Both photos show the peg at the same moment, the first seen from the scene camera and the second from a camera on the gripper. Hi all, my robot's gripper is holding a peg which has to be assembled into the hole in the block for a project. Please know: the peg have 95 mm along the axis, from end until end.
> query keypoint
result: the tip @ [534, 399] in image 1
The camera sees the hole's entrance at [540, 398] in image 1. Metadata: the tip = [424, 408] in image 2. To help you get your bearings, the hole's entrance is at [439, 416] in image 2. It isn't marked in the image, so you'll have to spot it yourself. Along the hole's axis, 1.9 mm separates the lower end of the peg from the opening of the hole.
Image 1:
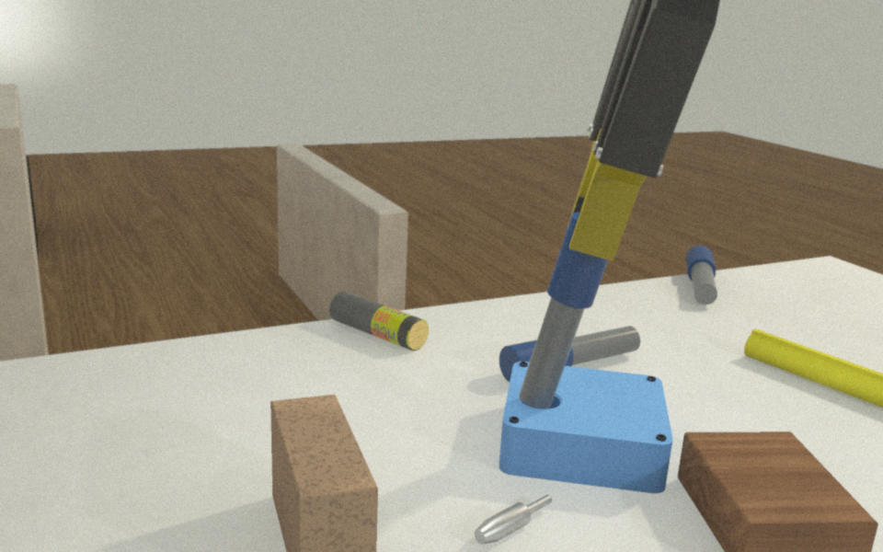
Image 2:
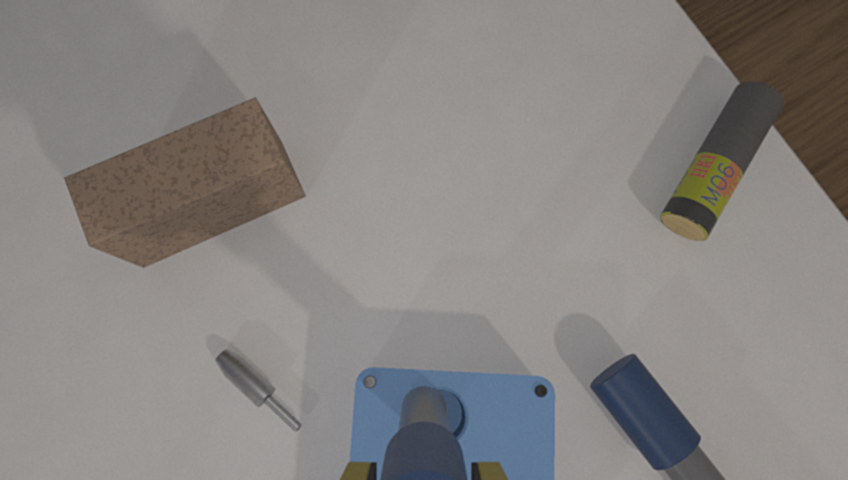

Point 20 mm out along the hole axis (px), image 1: [544, 362]
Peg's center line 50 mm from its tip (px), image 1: [565, 309]
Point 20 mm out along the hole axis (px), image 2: [441, 420]
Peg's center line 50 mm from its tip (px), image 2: [424, 453]
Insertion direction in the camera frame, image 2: [-0.01, 0.21, 0.98]
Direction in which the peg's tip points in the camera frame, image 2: [0.00, 0.00, 1.00]
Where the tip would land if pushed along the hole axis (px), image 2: [423, 408]
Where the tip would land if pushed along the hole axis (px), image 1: [534, 403]
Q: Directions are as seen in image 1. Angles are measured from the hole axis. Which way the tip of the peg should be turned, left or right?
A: It should be turned to the right.
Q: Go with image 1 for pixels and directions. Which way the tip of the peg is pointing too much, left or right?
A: It points too much to the left.
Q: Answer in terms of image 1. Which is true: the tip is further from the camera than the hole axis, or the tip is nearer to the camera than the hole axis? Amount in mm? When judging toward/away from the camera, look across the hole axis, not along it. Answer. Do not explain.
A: Nearer, 5.8 mm
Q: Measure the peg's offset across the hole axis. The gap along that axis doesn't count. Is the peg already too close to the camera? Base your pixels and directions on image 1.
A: Yes
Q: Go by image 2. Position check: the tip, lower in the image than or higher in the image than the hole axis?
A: Higher
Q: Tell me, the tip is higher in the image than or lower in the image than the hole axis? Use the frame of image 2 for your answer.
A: Higher
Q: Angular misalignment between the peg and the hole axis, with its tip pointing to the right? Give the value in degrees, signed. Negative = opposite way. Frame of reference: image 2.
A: 0
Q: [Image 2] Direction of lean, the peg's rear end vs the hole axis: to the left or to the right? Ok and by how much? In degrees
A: 0°
